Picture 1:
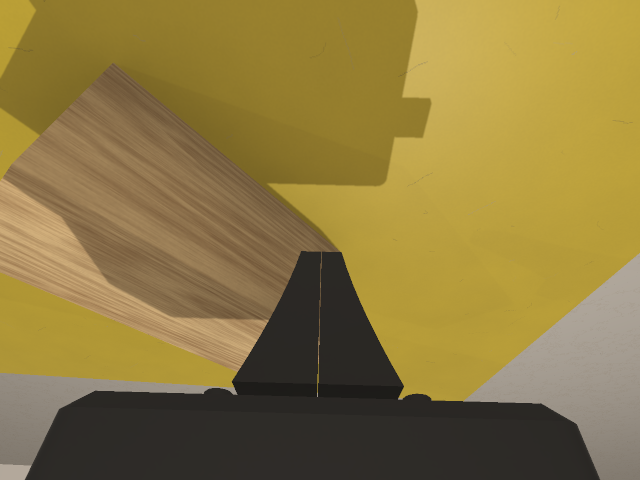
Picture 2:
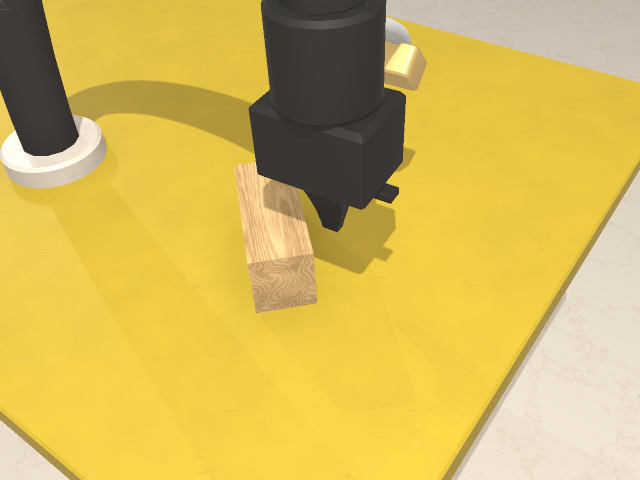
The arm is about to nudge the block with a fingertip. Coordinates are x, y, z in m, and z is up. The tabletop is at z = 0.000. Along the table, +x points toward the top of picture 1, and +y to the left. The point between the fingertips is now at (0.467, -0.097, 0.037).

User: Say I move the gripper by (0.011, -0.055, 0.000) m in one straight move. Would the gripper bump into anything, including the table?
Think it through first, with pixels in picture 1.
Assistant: Path of the gripper's tip: (321, 257) to (514, 236)
Height above the table: 0.037 m to 0.037 m
Nothing is in the way.
Answer: No

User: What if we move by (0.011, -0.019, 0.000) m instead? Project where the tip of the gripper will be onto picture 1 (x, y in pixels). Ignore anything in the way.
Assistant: (389, 235)

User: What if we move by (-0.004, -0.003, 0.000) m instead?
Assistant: (330, 266)
